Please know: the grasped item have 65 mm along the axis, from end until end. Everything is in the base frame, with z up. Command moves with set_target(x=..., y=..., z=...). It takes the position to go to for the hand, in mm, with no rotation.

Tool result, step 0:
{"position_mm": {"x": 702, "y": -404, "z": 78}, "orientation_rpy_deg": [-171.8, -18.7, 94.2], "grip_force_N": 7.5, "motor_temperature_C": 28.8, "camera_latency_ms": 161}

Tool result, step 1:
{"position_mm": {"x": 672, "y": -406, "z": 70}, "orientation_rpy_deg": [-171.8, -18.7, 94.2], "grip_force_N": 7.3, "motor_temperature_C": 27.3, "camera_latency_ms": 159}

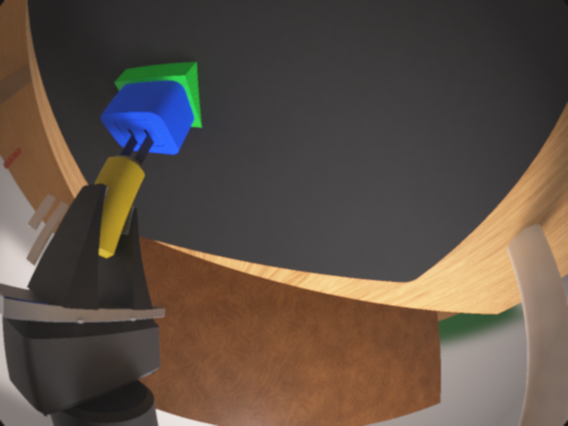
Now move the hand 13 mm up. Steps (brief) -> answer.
Now at {"x": 672, "y": -406, "z": 70}
Move by {"x": 0, "y": 0, "z": 13}
x: 672 + 0 = 672
y: -406 + 0 = -406
z: 70 + 13 = 83
So: set_target(x=672, y=-406, z=83)
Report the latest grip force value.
7.3 N
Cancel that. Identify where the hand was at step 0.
{"x": 702, "y": -404, "z": 78}
